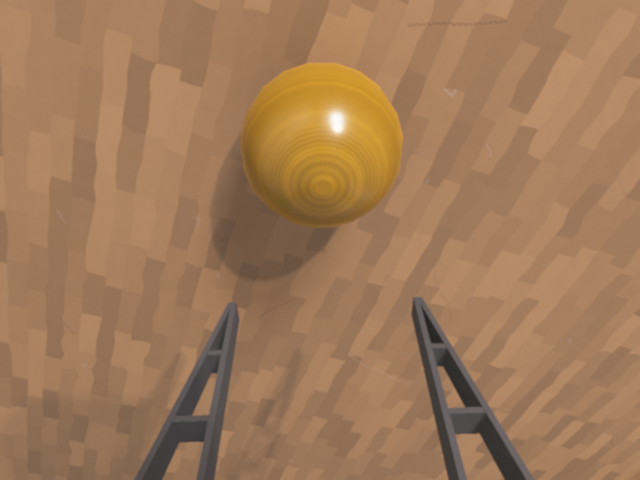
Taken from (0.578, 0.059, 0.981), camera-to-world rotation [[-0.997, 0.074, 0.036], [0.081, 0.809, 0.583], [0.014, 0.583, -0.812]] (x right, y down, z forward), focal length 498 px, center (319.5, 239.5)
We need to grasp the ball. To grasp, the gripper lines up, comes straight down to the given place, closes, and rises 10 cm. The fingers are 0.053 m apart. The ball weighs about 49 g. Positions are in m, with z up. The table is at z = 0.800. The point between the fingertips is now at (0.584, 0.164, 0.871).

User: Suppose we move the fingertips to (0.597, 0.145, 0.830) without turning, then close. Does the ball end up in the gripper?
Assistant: No.

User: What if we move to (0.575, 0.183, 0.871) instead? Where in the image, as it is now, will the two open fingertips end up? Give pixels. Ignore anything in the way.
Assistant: (274, 351) and (437, 346)

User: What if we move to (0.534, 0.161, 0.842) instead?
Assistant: (391, 237) and (545, 232)

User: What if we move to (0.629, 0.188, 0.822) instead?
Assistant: (153, 277) and (281, 273)

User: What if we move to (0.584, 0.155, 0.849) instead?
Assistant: (241, 246) and (402, 241)
